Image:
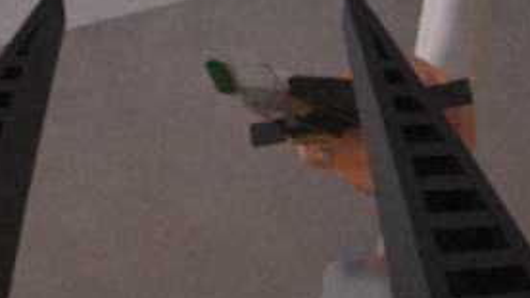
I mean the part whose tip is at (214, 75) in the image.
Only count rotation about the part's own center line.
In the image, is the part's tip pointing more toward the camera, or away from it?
toward
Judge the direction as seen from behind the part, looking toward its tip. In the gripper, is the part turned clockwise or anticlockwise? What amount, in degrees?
20.5° clockwise
